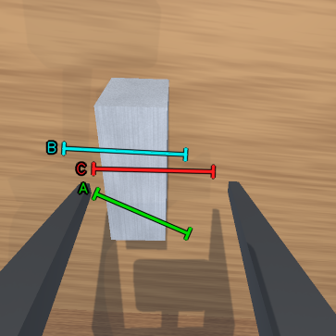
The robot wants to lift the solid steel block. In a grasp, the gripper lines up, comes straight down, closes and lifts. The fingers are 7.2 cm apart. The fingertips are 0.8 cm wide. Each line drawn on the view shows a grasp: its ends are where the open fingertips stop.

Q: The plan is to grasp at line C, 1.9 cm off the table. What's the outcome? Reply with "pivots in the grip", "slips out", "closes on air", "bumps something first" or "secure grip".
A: secure grip
